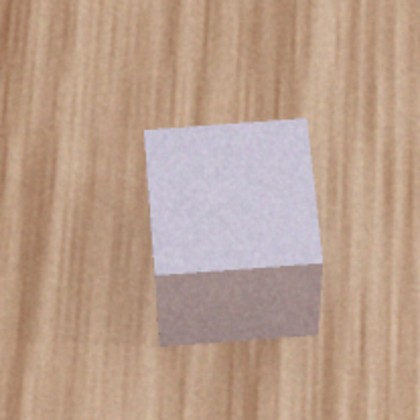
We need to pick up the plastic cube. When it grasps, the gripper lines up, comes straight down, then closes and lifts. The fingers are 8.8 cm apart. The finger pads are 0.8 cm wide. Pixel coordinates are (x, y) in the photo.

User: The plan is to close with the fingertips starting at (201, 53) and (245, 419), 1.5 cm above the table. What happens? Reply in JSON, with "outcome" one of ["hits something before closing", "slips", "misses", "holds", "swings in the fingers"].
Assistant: {"outcome": "holds"}
